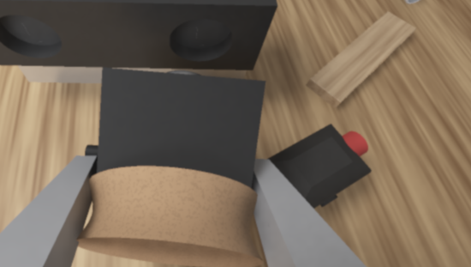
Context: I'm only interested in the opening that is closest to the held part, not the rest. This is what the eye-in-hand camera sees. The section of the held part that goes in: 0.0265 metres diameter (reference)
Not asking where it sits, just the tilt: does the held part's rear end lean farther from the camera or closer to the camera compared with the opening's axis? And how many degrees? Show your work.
If it were straight, the held part would be seen about 58° from end-on
It's seen about 56° from end-on
Its rear end leans 58 - 56 = 2° closer to the camera, so its tip points farther from the camera
=> closer, 2°
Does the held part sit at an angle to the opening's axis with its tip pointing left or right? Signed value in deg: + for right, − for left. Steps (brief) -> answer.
Tip at (182, 88)
50 mm back along its center line: (171, 211)
If it were straight, that would be at (182, 213)
The difference has a component of 11.1 px left
At about 2.96 px/mm, that's 11.1 / 2.96 = 3.8 mm
Its rear end leans asin(3.8 / 50) = 4° that way, so its tip points right
=> 4
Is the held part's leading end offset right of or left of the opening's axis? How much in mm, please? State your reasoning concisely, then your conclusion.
Tip at (182, 88), opening at (200, 41)
Gap along the axis ≈ 26.6 mm
Pushed straight in, it lands at (182, 40)
Its miss has a component of 17.8 px left
Scale that way ≈ 2.12 px/mm
Offset = 17.8 / 2.12 = 8.4 mm
=> left, 8.4 mm
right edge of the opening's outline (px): (232, 40)
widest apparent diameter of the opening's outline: 64 px
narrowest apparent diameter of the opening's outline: 42 px
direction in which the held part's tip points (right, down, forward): [0.09, -0.82, 0.56]
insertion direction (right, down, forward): [0.01, -0.84, 0.54]
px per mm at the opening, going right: 2.1
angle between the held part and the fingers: 35°
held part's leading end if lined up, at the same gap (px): (202, 89)
